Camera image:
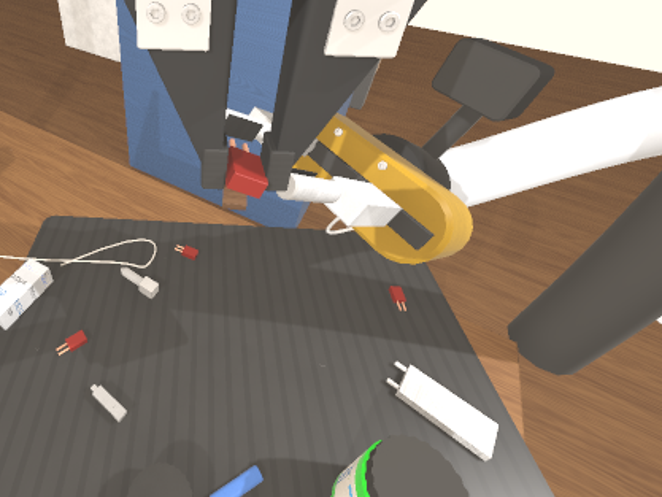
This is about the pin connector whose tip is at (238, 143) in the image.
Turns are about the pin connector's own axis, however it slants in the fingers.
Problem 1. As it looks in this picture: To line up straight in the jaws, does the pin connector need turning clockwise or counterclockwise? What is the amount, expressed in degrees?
counterclockwise, 20°
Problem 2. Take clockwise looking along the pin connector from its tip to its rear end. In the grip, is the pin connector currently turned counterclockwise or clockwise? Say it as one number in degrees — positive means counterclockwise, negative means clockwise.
20
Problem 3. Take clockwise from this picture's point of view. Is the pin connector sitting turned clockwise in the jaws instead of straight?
yes
